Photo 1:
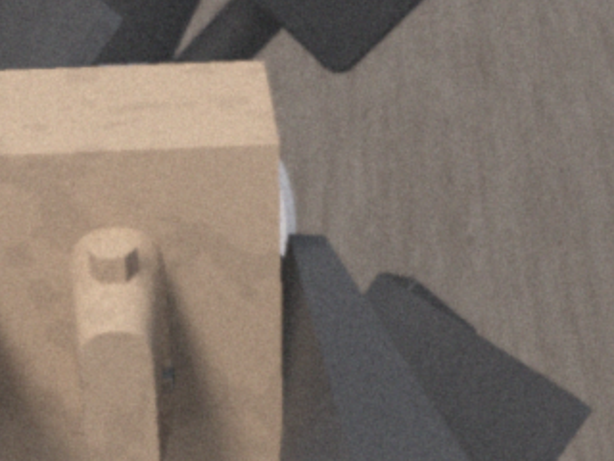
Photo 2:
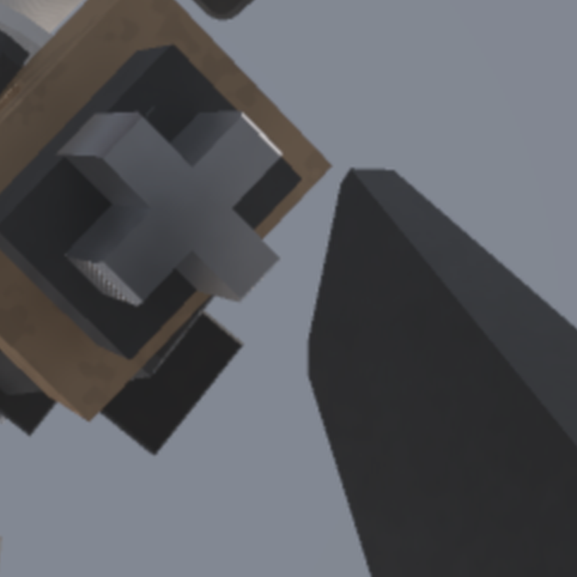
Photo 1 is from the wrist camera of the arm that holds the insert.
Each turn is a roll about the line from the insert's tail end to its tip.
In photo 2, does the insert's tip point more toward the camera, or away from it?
toward
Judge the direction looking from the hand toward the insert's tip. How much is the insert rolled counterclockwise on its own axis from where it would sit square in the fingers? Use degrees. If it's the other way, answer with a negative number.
5.1
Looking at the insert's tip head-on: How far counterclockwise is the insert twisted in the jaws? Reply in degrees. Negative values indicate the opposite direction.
-5.1
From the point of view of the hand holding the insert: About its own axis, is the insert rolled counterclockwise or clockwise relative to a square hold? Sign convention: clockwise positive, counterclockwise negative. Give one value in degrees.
-5.1
